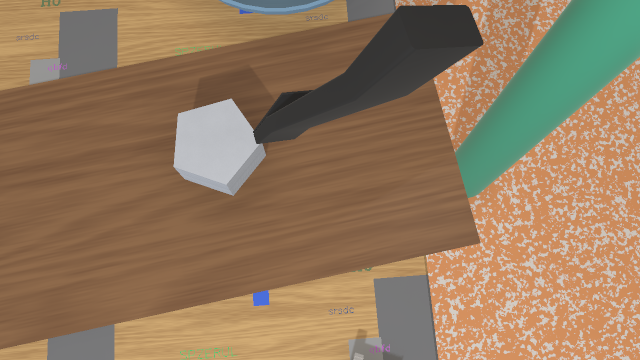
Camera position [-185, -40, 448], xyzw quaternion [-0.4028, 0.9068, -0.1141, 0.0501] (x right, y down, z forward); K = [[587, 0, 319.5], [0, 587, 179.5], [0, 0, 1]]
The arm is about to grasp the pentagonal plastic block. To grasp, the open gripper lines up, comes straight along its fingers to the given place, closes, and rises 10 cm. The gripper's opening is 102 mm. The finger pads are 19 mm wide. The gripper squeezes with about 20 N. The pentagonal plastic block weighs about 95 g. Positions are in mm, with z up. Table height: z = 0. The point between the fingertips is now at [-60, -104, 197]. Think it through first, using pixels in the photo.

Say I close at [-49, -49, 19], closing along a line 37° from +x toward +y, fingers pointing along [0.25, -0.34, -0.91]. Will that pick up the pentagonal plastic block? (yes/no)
Open fingertips: [141, 170] and [273, 195]
Their height above the table: 19 mm
Way in: clear.
The fingers overlap it by 16 mm from their tips.
Width at the pads: 46 mm
Once gripped, the pads press on it about 20° from head-on.
Weight: about 95 g
Center of mass: [218, 147]
The pads can hold that.
Answer: yes
